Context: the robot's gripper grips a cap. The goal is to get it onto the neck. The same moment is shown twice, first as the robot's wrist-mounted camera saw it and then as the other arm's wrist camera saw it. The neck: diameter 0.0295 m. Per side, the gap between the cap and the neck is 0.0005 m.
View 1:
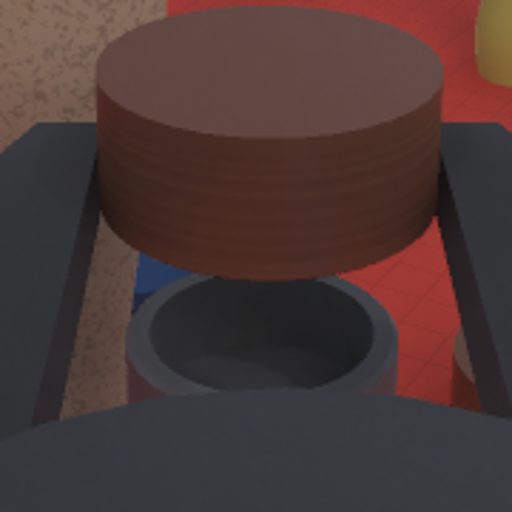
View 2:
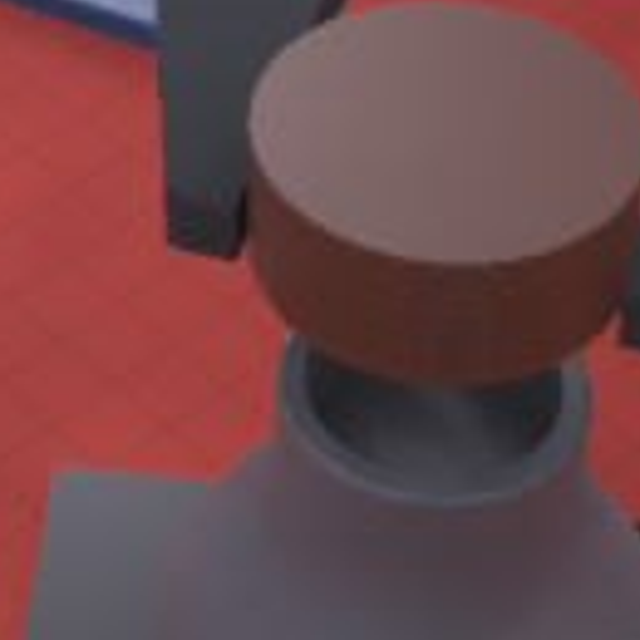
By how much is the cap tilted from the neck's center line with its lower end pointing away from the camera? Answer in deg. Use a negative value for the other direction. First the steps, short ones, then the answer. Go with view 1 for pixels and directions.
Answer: If it were straight, the cap would be seen about 63° from end-on
It's seen about 63° from end-on
Its top leans 63 - 63 = 0°
Final answer: 0
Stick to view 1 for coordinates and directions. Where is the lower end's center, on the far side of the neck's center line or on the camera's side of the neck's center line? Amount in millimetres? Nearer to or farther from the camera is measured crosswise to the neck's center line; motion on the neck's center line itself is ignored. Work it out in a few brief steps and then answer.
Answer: View 1: lower end at (268, 196), neck at (261, 329)
View 2: lower end at (439, 247), neck at (433, 381)
Let g be the gap along the axis, d the offset away from view 1's camera, and s the offset to the right in view 1
s ≈ 0.6 mm
In view 1 it looks 13.5 mm out along the axis: 0.84 g + 0.54 d = 13.5
In view 2 it looks 12.0 mm out along the axis: 0.69 g - 0.71 d + 0.13 s = 12.0
Solving: g = 16.5 mm, d = -0.7 mm
Final answer: camera's side, 0.7 mm
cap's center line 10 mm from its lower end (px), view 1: (268, 107)
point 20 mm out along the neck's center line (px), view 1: (262, 161)
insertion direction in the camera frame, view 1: [0.00, 0.93, 0.36]
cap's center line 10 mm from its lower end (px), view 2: (445, 165)
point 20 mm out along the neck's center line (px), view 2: (446, 225)
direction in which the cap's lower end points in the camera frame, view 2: [0.03, 0.80, 0.60]
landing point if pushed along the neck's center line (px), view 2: (429, 374)
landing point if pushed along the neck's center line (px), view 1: (267, 332)
